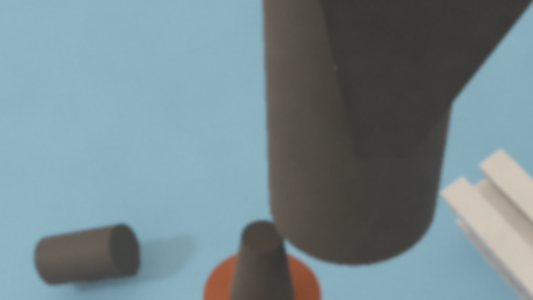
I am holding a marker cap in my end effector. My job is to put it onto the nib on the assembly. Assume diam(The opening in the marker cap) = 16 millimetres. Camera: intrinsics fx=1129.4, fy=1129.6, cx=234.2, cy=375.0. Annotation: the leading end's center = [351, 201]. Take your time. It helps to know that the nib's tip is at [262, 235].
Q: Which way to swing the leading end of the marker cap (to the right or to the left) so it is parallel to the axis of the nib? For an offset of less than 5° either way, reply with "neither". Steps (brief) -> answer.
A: Leading end at [351, 201]
10 mm back along its center line: [356, 135]
If it were straight, that would be at [358, 134]
The difference has a component of 2.7 px to the left
At about 10.11 px/mm, that's 2.7 / 10.11 = 0.3 mm
Its tail end leans asin(0.3 / 10) = 2° that way, so its leading end points to the right
Final answer: neither

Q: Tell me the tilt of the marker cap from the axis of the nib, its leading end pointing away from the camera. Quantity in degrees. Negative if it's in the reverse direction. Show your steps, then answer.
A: If it were straight, the marker cap would be seen about 42° from end-on
It's seen about 41° from end-on
Its tail end leans 42 - 41 = 1° nearer to the camera, so its leading end points further from the camera
Final answer: +1

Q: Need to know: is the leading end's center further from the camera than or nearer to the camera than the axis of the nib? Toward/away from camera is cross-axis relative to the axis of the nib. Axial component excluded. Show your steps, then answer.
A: Leading end at [351, 201], nib at [262, 235]
Gap along the axis ≈ 0.4 mm
Pushed straight on, it lands at [351, 204]
Its miss has a component of 35.5 px further from the camera
Scale that way ≈ 7.2 px/mm
Offset = 35.5 / 7.2 = 4.9 mm
Final answer: Further

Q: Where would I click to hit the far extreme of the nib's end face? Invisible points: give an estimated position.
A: [263, 219]

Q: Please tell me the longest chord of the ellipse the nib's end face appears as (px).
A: 42 px

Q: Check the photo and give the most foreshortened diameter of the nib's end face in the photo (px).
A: 33 px

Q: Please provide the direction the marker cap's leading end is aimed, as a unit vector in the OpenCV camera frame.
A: [0.05, 0.53, 0.84]
